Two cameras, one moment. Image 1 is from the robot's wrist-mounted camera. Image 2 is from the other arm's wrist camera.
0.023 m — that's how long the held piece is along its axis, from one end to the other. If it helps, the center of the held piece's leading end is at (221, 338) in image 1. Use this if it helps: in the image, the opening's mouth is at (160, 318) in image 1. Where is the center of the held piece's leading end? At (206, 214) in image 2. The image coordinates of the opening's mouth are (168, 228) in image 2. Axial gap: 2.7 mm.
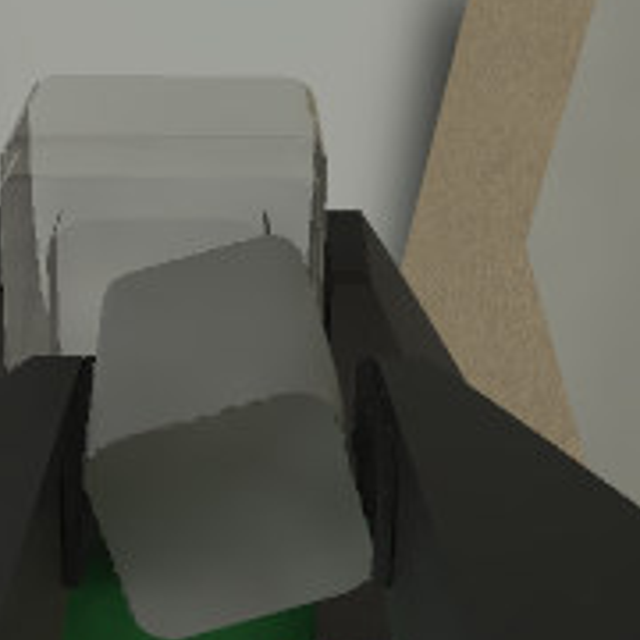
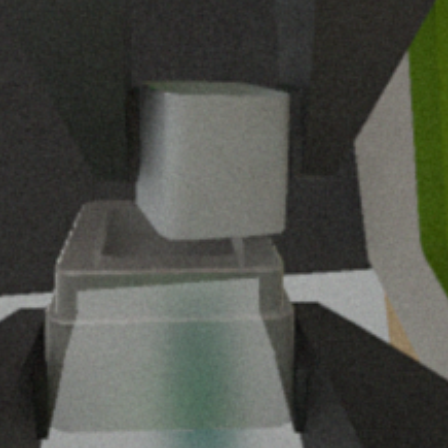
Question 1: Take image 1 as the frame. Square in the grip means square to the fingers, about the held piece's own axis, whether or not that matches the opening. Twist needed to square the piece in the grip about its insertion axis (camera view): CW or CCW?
CW
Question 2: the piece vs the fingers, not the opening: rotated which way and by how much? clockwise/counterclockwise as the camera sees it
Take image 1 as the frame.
counterclockwise, 16.0°
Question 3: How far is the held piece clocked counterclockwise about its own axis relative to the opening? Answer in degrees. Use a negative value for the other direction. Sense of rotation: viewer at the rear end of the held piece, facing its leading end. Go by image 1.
16.0
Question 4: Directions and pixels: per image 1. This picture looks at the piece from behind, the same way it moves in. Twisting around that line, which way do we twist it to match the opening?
Clockwise.
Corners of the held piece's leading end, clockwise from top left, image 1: (93, 281), (294, 225), (342, 393), (152, 446)
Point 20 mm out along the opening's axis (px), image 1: (144, 458)
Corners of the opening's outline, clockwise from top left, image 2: (106, 207), (228, 205), (247, 255), (90, 258)
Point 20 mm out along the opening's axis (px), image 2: (166, 121)
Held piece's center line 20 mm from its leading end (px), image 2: (211, 106)
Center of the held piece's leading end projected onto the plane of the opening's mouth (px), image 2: (206, 228)
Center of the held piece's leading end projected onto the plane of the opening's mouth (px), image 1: (221, 323)
